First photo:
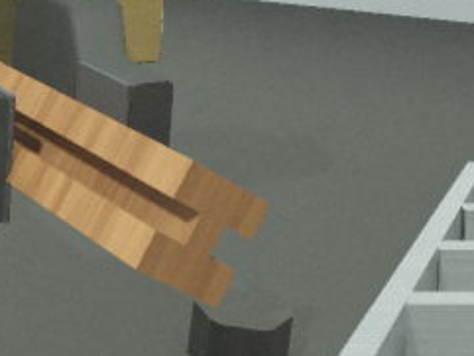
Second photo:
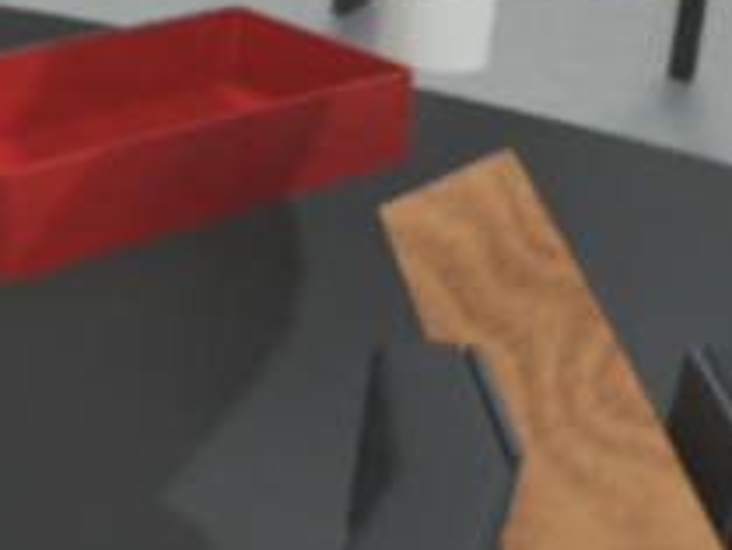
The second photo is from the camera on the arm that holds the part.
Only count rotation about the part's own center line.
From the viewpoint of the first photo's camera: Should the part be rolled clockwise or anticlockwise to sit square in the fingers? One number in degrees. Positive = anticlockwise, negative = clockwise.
+30
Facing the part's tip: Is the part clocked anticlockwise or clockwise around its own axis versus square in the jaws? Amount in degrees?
30° clockwise
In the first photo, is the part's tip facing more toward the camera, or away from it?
Toward
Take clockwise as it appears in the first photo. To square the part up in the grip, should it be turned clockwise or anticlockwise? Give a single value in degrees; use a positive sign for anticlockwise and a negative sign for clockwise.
+30
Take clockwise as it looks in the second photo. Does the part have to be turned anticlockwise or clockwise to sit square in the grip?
Clockwise
